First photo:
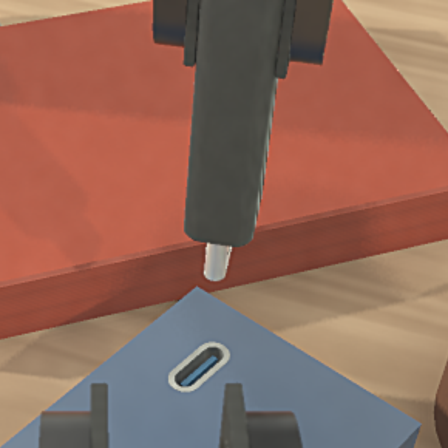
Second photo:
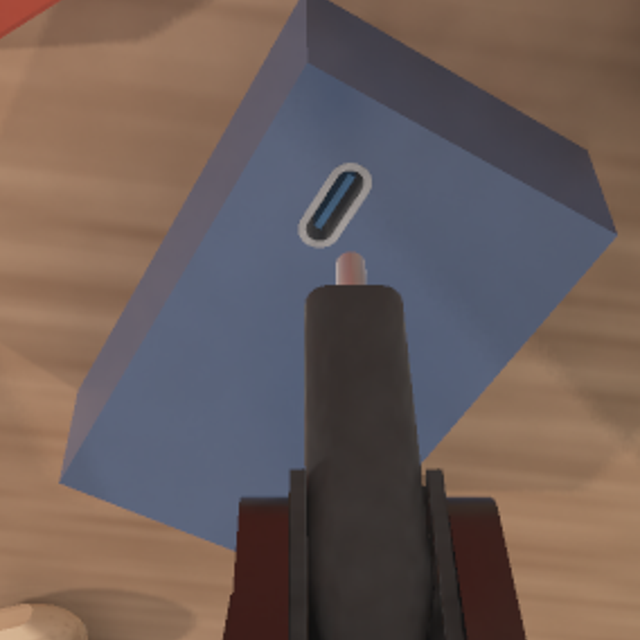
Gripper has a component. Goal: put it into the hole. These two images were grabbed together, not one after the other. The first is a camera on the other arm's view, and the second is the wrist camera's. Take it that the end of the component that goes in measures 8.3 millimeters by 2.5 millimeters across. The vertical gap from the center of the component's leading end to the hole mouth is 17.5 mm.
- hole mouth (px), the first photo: (199, 366)
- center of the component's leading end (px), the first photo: (218, 258)
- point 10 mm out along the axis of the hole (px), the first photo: (204, 312)
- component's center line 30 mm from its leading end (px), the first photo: (241, 38)
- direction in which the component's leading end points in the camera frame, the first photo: [0.00, 0.64, 0.77]
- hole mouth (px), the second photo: (334, 206)
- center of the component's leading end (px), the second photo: (349, 291)
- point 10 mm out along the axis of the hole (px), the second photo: (337, 262)
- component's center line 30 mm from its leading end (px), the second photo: (363, 538)
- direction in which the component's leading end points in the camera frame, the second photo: [0.00, -0.69, 0.72]
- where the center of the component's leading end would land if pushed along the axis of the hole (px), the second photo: (343, 189)
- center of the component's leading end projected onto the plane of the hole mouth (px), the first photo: (208, 357)
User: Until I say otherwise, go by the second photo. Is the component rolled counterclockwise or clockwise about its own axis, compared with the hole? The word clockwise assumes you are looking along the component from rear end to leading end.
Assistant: counterclockwise
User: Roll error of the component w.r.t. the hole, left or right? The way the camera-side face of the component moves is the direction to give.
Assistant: left
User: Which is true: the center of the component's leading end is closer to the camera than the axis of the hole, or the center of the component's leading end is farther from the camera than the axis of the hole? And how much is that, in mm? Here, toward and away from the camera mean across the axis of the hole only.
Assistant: closer, 1.8 mm
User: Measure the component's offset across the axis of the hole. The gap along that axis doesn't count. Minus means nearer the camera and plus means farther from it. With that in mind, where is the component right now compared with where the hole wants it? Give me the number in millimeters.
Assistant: -1.8 mm
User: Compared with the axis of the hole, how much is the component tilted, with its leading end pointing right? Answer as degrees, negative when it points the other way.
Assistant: 0
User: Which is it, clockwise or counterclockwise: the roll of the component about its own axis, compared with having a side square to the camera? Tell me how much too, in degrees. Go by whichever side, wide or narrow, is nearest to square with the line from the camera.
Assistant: clockwise, 4 degrees
